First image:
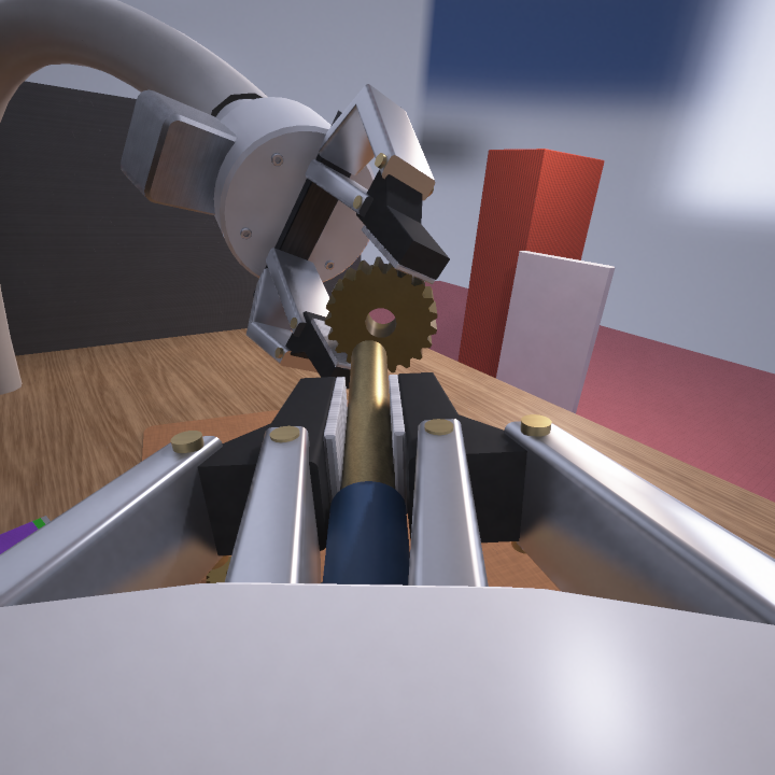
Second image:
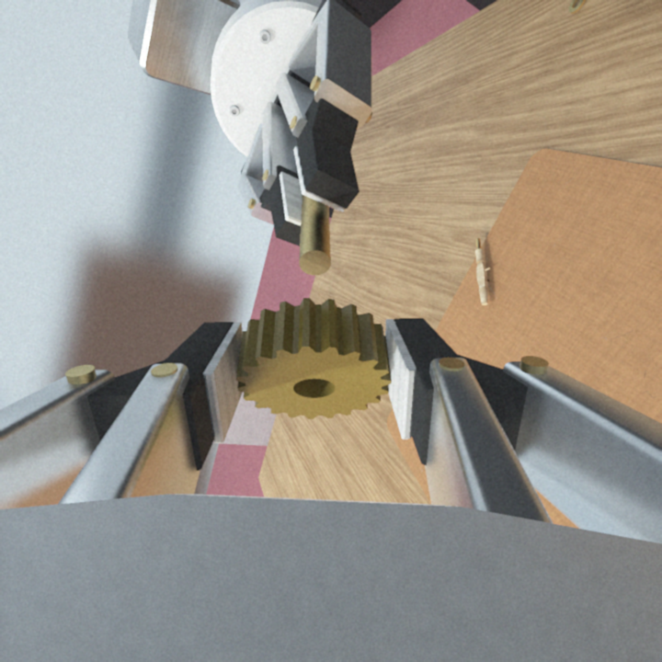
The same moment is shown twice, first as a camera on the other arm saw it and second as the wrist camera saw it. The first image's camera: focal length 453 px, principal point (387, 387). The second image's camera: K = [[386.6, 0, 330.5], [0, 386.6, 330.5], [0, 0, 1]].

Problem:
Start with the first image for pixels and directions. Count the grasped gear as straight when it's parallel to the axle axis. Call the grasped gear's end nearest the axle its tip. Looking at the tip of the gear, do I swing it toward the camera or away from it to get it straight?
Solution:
Away

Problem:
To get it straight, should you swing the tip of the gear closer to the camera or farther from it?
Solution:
farther

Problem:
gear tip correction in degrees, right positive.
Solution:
4

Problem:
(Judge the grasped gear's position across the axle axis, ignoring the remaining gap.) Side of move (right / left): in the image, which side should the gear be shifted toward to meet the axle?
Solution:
Left

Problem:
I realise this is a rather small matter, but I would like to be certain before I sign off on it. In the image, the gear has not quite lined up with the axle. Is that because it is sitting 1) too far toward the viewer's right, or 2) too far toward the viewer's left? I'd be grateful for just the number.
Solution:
1

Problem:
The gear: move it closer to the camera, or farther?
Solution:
Closer
